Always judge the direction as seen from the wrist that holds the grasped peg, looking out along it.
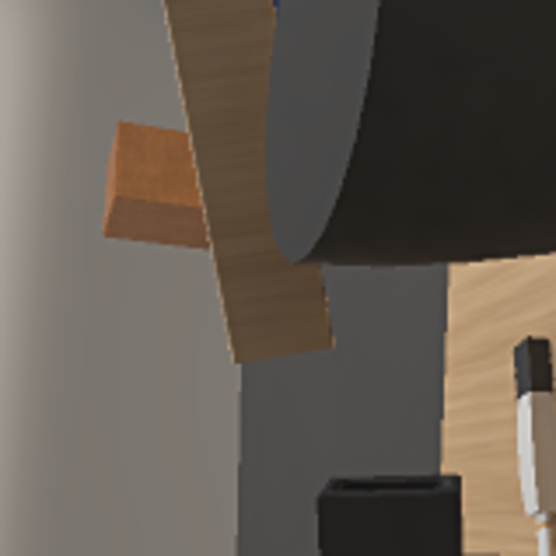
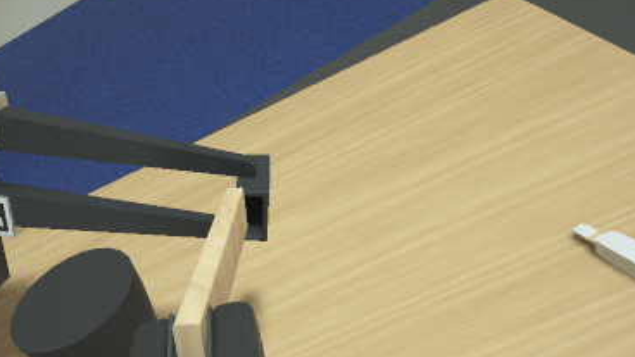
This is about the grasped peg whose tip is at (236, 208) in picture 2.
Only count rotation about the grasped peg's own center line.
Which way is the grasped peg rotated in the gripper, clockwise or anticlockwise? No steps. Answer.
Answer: Clockwise
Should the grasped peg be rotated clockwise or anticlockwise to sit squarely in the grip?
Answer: Anticlockwise
